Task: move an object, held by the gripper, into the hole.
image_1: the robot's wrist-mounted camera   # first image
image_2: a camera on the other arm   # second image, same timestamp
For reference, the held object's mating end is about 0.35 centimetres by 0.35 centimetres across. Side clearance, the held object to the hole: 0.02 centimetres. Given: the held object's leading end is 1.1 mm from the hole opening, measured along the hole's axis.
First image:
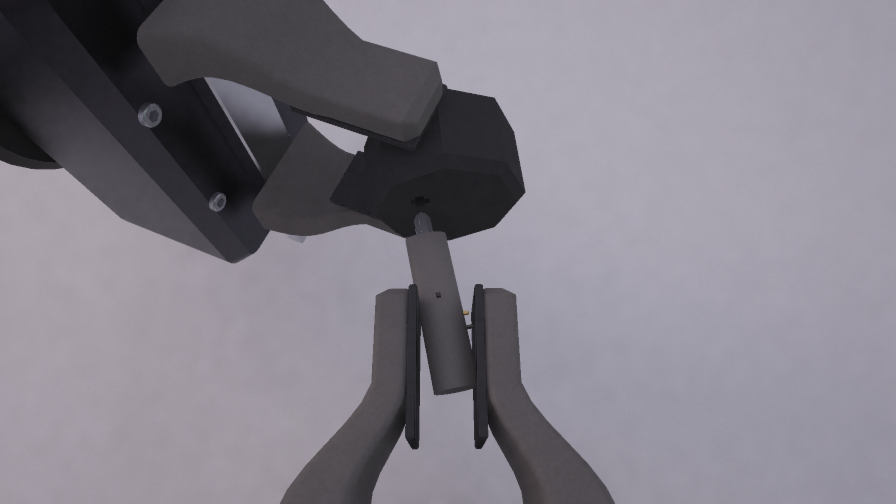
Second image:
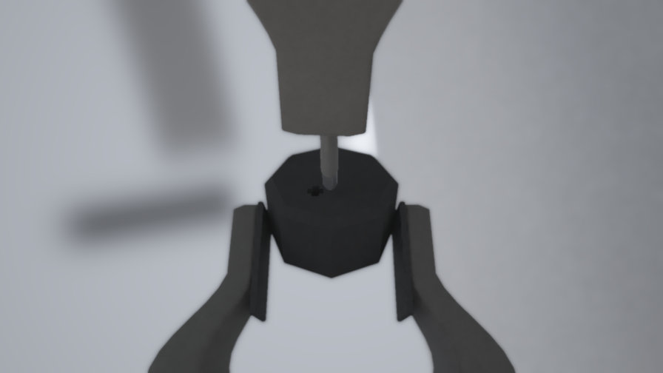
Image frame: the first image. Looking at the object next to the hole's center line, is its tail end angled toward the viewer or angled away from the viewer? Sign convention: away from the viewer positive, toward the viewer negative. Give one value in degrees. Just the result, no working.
-1.3
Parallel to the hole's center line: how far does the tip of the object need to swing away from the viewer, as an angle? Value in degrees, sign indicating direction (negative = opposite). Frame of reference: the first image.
-1.3
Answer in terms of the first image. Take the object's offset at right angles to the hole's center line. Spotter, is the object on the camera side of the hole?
No
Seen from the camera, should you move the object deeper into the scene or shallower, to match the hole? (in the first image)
Shallower
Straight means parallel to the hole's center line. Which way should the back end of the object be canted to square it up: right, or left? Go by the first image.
It should be canted left.
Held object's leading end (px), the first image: (420, 214)
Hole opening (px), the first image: (420, 201)
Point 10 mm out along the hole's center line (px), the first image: (423, 243)
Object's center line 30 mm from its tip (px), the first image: (448, 346)
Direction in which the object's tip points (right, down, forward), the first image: [-0.20, -0.87, 0.45]
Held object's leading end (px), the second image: (330, 188)
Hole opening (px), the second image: (315, 191)
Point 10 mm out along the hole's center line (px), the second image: (314, 157)
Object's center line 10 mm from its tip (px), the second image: (329, 151)
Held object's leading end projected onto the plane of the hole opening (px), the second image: (330, 191)
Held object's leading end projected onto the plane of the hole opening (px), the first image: (420, 210)
